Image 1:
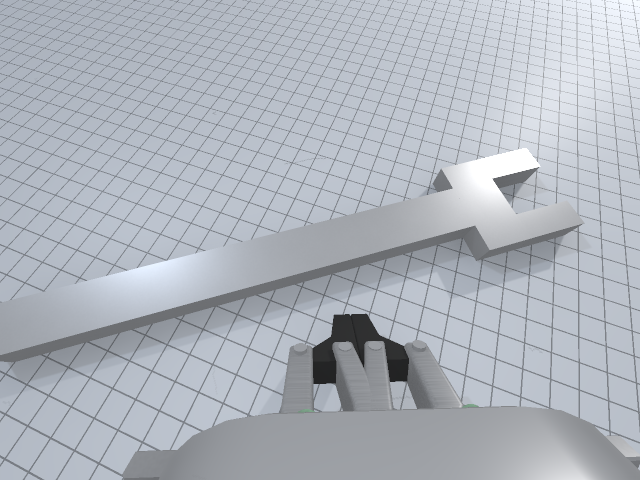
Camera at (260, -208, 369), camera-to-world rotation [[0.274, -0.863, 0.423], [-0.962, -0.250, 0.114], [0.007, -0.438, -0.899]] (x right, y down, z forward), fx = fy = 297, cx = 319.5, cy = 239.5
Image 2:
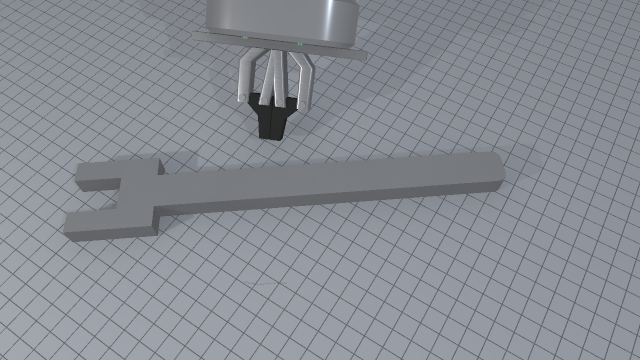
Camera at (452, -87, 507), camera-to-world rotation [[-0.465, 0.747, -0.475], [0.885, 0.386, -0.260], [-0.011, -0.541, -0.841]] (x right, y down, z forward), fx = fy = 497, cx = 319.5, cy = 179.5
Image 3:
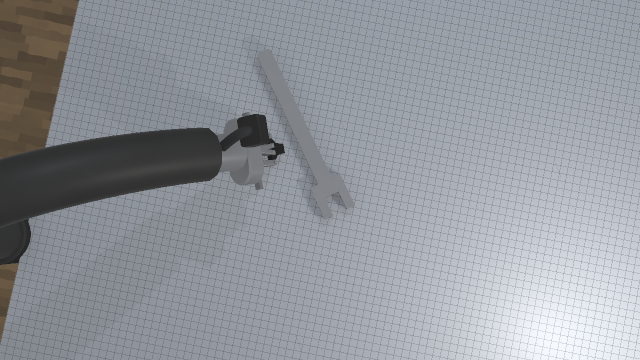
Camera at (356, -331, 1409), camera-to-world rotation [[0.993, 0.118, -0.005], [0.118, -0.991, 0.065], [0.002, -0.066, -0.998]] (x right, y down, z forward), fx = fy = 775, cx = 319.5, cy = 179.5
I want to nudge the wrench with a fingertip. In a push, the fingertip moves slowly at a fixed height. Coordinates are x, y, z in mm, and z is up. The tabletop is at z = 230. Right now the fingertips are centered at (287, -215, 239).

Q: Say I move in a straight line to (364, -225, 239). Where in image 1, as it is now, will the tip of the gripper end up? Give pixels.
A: (403, 187)

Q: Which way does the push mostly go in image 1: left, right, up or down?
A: up

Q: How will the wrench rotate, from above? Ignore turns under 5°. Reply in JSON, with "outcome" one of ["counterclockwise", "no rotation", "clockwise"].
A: {"outcome": "counterclockwise"}
